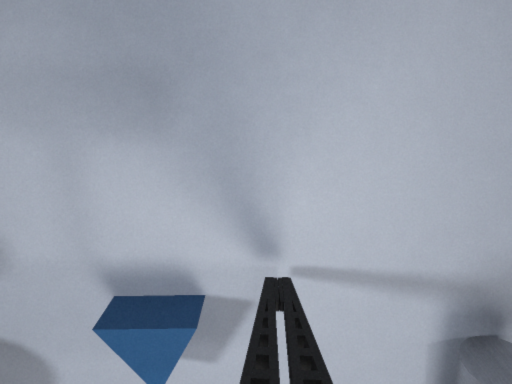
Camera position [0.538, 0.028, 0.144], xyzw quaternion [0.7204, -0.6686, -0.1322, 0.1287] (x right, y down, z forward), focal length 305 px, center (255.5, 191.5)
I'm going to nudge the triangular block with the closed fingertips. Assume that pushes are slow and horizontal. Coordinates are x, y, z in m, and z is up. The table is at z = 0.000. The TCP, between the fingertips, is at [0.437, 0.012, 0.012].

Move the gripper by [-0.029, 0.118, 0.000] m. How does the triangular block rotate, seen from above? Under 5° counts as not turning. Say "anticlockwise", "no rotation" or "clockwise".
no rotation

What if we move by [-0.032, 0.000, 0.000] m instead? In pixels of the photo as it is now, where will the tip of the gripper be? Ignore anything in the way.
[272, 328]
